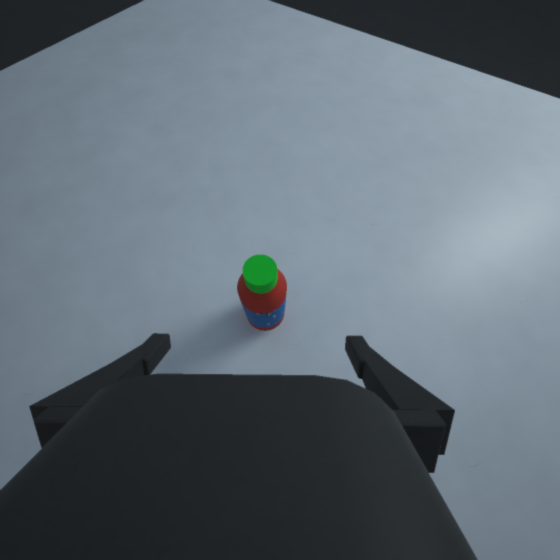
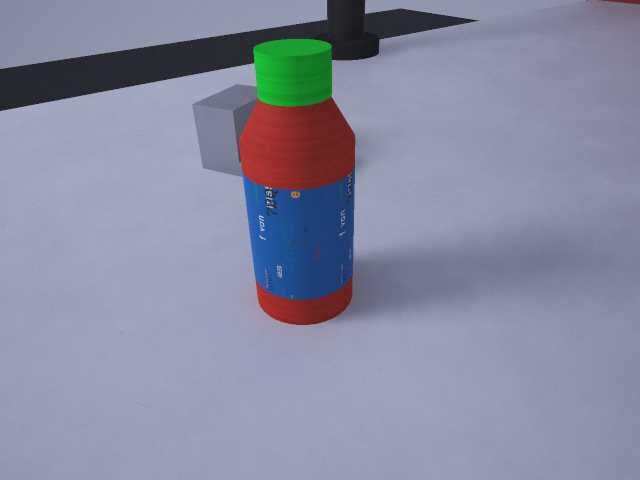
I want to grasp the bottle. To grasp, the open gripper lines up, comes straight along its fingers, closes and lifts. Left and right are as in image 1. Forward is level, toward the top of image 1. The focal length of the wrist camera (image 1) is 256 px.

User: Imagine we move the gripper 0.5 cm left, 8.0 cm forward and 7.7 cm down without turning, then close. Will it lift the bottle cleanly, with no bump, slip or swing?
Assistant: Yes.

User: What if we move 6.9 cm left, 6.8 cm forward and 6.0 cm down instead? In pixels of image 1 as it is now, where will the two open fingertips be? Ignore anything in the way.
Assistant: (129, 273) and (237, 275)

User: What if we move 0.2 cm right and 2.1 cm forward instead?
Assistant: (180, 303) and (344, 305)
